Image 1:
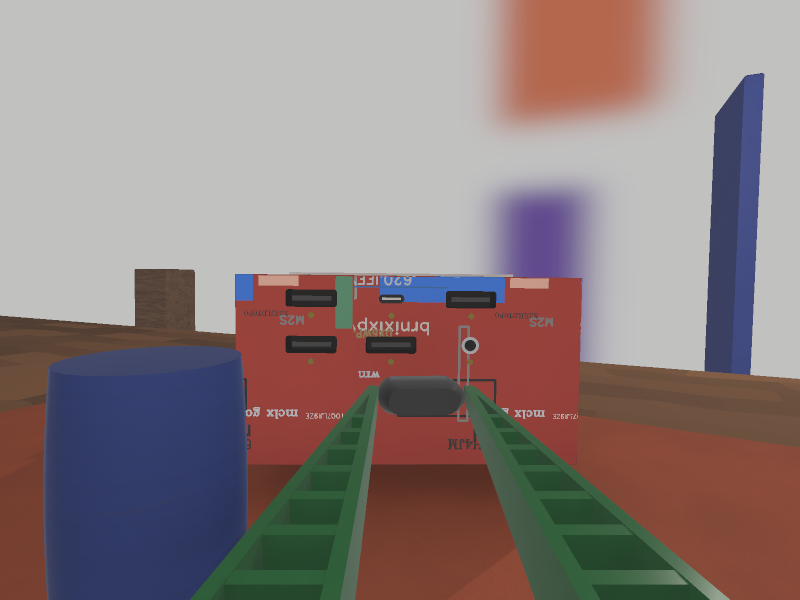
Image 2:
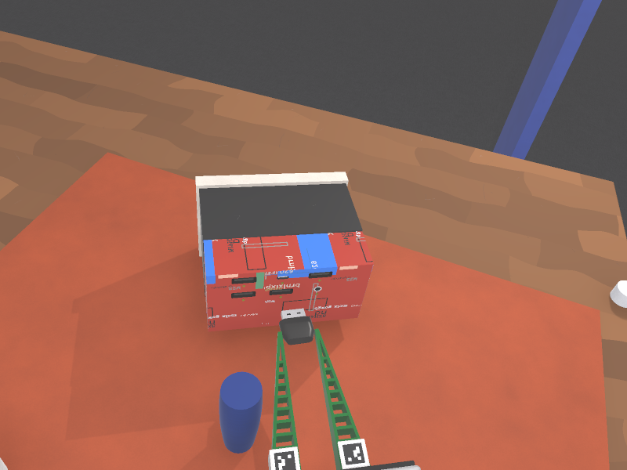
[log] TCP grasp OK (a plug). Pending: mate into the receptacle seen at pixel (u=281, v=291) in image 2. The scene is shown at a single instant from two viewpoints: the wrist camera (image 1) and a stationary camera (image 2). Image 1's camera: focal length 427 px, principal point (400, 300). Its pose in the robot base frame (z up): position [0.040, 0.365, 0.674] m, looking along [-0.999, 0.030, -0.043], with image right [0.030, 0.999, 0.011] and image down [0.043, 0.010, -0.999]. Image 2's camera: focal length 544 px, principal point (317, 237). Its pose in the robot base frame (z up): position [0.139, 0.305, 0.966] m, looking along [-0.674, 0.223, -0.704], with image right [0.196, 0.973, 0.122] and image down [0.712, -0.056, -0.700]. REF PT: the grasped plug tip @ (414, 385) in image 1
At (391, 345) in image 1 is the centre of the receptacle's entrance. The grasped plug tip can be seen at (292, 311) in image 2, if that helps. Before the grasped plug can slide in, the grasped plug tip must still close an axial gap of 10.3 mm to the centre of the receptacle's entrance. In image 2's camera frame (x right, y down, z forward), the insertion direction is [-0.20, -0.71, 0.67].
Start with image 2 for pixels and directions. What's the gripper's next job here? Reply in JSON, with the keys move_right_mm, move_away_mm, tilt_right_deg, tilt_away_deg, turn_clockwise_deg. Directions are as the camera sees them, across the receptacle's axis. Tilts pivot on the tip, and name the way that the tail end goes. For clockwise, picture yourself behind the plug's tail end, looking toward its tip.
{"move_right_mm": -5.1, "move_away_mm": -13.0, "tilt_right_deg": -3, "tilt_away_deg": 5, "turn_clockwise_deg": 1}
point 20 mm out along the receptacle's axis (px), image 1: (391, 354)
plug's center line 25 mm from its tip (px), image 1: (423, 400)
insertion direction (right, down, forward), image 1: [-0.03, -0.04, 1.00]
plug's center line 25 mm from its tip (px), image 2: (299, 338)
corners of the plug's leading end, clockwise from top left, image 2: (281, 310), (303, 307), (303, 312), (280, 315)
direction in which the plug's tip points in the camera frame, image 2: [-0.23, -0.65, 0.73]
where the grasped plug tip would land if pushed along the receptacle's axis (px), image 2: (290, 300)
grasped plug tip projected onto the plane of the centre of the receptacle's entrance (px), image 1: (412, 378)

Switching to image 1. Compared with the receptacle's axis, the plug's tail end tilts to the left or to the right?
right

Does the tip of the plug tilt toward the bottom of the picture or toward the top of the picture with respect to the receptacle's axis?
down
